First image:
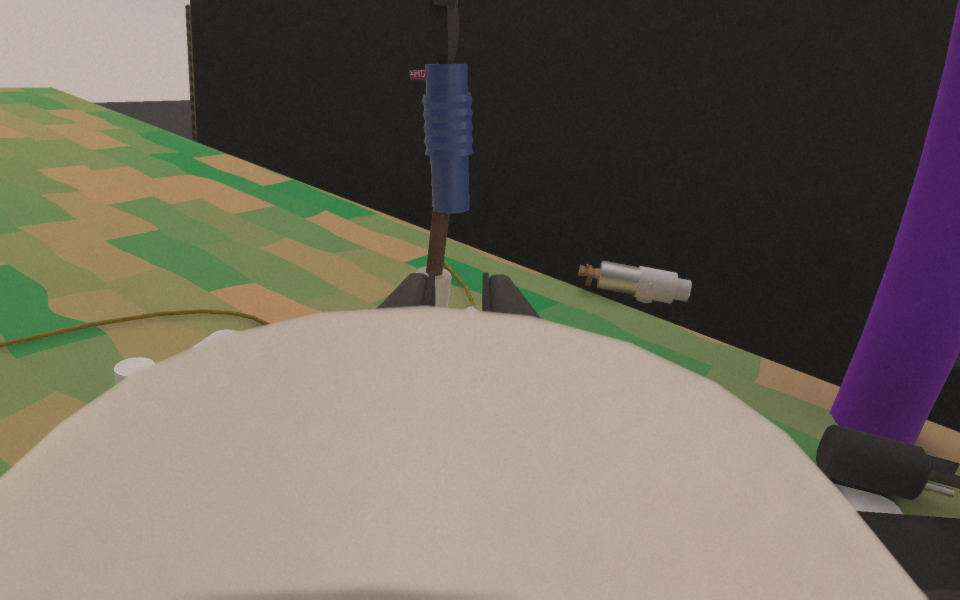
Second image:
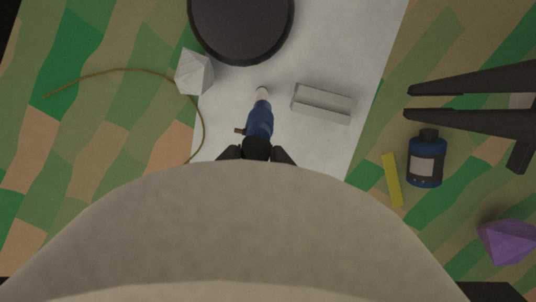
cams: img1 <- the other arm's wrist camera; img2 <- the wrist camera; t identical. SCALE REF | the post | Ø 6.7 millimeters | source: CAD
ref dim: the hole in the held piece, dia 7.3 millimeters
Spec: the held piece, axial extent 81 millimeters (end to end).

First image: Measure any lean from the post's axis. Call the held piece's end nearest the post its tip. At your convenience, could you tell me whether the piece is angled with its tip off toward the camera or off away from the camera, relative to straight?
Toward
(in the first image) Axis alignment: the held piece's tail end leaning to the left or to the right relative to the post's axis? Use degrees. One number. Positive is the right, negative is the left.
-9
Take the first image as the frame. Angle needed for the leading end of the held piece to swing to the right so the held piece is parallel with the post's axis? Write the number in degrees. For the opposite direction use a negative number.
-9
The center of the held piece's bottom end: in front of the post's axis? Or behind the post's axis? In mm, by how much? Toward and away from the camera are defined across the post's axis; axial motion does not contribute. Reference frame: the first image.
In front, 1 mm
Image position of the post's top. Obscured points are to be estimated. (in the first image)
[441, 211]
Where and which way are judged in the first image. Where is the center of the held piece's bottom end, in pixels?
[451, 209]
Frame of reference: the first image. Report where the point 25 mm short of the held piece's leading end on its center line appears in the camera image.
[448, 143]
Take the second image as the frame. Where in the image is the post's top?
[261, 113]
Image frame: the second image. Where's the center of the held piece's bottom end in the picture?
[262, 108]
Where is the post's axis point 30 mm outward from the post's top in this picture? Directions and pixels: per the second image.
[261, 122]
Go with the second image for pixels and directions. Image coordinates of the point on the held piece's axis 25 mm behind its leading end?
[260, 120]
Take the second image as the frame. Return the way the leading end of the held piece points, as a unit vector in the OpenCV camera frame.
[0.05, -0.49, 0.87]
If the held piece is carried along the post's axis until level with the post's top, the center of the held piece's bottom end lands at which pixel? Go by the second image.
[262, 108]
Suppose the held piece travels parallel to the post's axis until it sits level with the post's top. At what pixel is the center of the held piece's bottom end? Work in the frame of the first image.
[450, 213]
